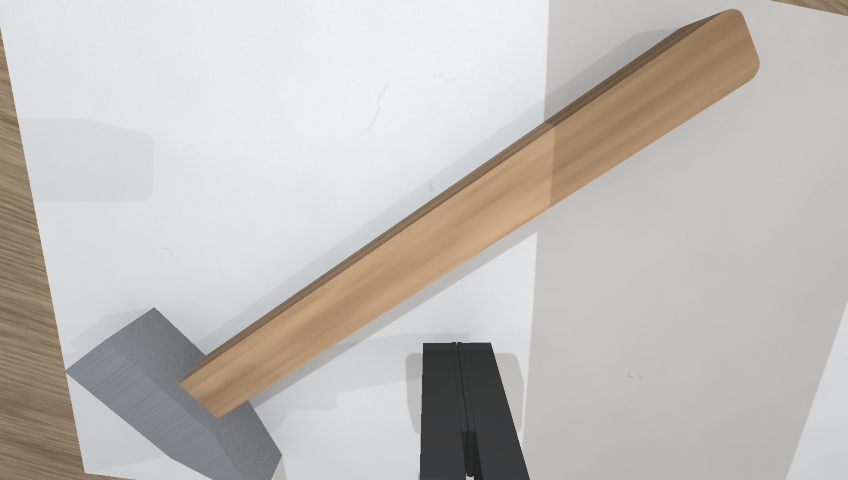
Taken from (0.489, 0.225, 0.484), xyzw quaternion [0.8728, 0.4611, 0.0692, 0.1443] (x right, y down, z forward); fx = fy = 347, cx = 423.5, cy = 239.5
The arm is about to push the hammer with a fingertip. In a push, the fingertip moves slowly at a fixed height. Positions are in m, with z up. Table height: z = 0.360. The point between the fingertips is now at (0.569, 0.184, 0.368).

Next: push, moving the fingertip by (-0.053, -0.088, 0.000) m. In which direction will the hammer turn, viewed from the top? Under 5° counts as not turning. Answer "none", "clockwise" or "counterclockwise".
counterclockwise

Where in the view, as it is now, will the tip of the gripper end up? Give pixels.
(203, 372)

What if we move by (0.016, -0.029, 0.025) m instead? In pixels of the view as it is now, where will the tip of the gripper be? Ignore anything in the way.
(417, 477)
